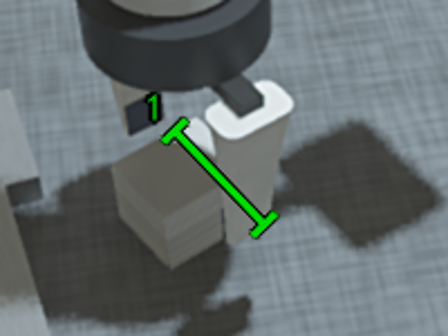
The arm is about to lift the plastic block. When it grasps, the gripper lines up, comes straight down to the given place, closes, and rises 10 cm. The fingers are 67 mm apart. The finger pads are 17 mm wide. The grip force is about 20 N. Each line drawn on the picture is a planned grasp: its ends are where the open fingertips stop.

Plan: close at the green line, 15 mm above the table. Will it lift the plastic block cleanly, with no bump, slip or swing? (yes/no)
yes
